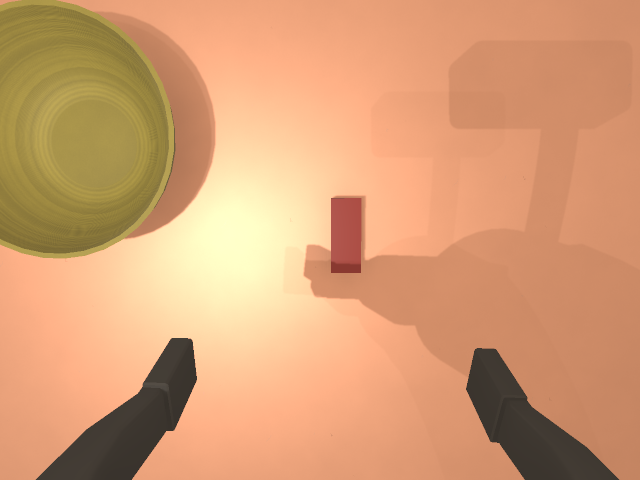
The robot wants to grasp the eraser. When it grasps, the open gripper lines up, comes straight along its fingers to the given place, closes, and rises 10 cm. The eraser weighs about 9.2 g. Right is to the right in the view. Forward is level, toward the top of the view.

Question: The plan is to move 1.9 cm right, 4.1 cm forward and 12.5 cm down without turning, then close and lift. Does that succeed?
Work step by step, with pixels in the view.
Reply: Open fingertips: (283, 222) and (429, 227)
Their height above the table: 1.0 cm
Way in: clear.
The fingers overlap it by 0.4 cm from their tips.
Width at the pads: 2.1 cm
Once gripped, the pads press on it about 5° from head-on.
Weight: about 9.2 g
Center of mass: (345, 235)
The pads can hold that.
Answer: Yes

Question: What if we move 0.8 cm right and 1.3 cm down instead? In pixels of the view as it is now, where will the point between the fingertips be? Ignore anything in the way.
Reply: (351, 349)

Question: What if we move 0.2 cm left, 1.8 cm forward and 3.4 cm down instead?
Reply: (325, 292)

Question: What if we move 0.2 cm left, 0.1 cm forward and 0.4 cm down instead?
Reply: (325, 356)

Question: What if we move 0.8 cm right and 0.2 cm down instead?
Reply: (353, 362)

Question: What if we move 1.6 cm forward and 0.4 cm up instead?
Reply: (332, 324)

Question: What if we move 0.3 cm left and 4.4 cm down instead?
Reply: (324, 323)

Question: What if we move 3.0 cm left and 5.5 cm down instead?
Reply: (271, 316)

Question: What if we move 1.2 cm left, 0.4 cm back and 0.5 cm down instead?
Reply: (300, 369)
